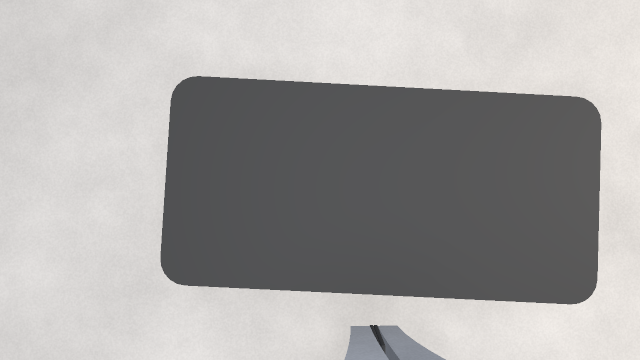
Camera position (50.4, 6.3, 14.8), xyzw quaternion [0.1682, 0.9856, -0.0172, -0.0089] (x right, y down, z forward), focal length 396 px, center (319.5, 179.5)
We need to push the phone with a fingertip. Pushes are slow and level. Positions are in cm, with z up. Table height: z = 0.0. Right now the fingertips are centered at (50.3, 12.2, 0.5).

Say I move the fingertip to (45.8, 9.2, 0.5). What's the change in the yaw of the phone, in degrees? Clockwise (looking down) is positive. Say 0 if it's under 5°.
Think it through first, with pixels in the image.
The push goes from (373, 349) to (463, 227).
In the image, it goes mostly up.
The center of mass is at (381, 189).
The push's line passes right of the center of mass.
Pushing up, right of the center of mass, turns it counterclockwise.
Answer: -23
